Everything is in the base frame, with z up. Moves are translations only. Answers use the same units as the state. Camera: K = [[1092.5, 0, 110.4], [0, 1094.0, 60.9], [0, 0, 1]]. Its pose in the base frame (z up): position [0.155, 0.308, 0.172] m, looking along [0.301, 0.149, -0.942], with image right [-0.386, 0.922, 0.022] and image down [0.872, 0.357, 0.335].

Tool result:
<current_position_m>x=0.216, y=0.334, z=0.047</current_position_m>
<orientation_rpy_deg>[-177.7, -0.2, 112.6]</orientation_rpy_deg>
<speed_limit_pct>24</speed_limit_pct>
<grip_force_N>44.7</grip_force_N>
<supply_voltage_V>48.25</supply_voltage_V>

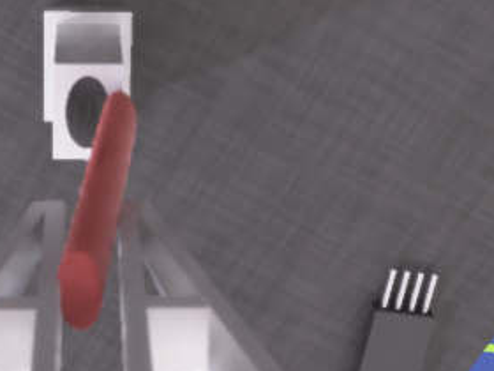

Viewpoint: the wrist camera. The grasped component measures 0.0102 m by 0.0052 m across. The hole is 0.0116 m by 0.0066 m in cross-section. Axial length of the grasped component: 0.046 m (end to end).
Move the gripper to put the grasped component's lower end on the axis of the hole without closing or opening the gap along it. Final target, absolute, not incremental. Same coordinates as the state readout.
x=0.217, y=0.329, z=0.047

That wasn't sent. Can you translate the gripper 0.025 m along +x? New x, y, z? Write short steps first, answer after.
Now at x=0.216, y=0.334, z=0.047
Move by x=0.025, y=0.000, z=0.000
x: 0.216 + 0.025 = 0.241
y: 0.334 + 0.000 = 0.334
z: 0.047 + 0.000 = 0.047
So: x=0.241, y=0.334, z=0.047

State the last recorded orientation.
[-177.7, -0.2, 112.6]
